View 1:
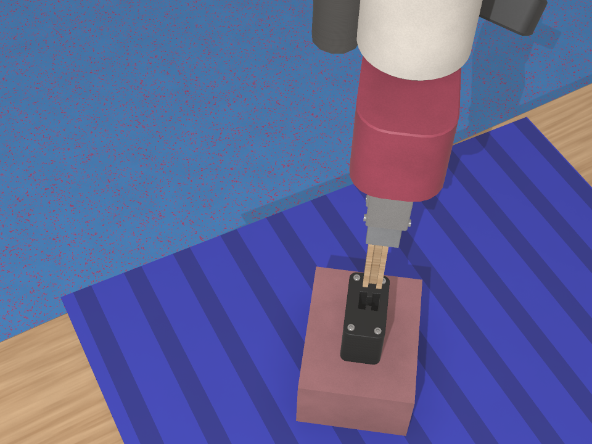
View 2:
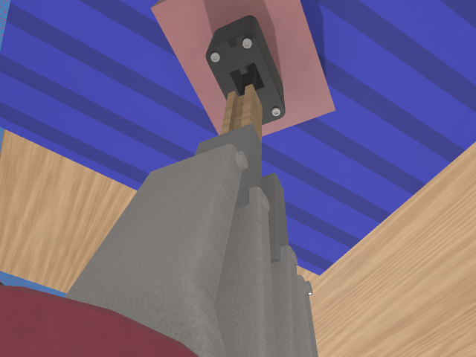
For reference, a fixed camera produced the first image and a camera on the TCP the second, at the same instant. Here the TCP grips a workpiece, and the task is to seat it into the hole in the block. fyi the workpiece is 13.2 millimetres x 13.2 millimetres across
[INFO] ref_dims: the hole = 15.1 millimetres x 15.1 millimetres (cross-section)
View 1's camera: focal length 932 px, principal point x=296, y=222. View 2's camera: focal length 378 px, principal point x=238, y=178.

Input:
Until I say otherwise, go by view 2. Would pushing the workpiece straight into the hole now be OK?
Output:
Yes. It's lined up and straight, so push it straight in.
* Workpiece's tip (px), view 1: x=372, y=280
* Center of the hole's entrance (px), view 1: x=369, y=301
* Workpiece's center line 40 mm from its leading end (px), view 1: x=378, y=246
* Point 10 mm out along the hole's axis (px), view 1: x=370, y=293
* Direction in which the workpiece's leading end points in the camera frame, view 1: [-0.02, 0.62, 0.79]
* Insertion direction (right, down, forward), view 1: [-0.02, 0.62, 0.79]
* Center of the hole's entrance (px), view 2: x=247, y=79
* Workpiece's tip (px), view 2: x=245, y=99
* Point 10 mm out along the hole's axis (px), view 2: x=246, y=86
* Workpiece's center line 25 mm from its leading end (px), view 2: x=243, y=122
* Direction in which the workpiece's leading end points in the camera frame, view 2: [0.06, -0.59, 0.80]
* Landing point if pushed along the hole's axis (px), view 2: x=247, y=79
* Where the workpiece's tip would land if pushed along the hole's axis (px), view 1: x=369, y=301
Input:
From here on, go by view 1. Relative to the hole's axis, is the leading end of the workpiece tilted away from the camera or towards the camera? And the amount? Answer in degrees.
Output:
0°
